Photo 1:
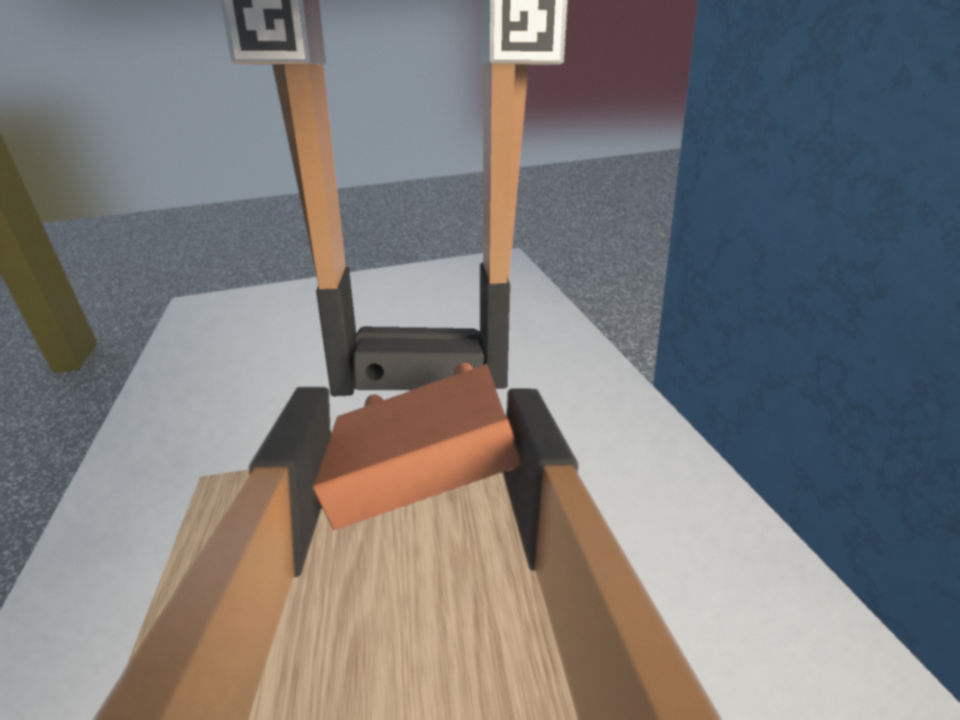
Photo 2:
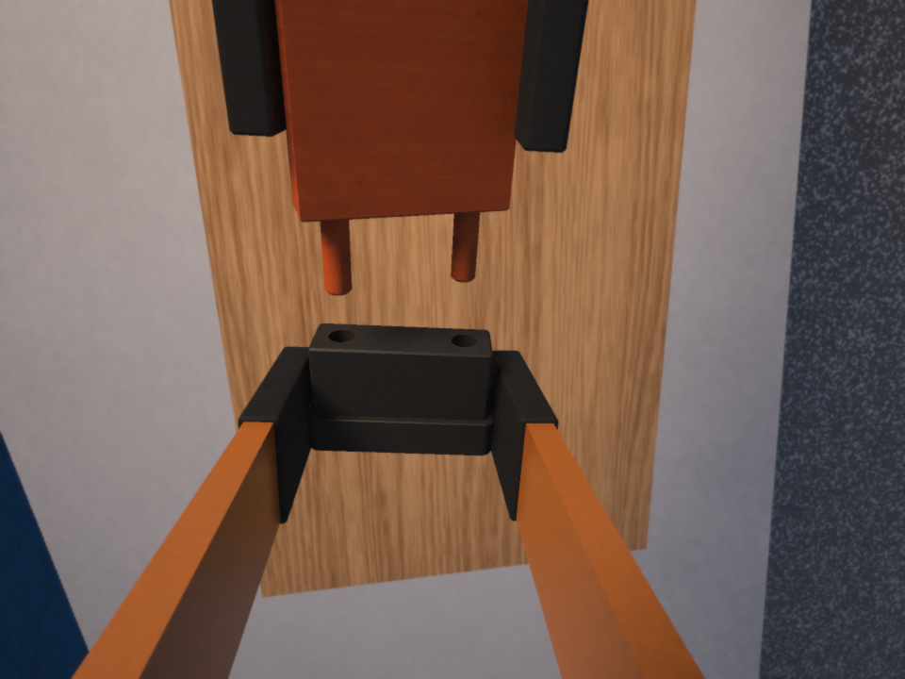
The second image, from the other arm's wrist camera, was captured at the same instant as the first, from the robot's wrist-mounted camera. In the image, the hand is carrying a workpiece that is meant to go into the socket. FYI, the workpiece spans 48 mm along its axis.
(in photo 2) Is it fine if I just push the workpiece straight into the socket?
No. Roll the workpiece 21 deg clockwise, as seen from its rear end. Then slide it straight in.
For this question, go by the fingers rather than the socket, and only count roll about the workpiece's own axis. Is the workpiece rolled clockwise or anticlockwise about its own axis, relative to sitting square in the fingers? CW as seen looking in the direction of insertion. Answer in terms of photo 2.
Anticlockwise
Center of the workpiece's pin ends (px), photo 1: (419, 386)
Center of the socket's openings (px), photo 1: (419, 372)
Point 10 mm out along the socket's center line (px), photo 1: (419, 384)
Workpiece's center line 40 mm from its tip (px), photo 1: (419, 457)
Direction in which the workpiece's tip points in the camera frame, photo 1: [-0.10, -0.30, 0.95]
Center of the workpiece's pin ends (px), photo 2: (403, 285)
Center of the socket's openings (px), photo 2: (403, 338)
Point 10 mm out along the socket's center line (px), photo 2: (403, 292)
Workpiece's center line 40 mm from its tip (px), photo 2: (404, 46)
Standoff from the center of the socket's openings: 11.6 mm
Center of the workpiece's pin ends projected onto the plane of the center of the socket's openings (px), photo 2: (403, 338)
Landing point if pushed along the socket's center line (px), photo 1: (419, 372)
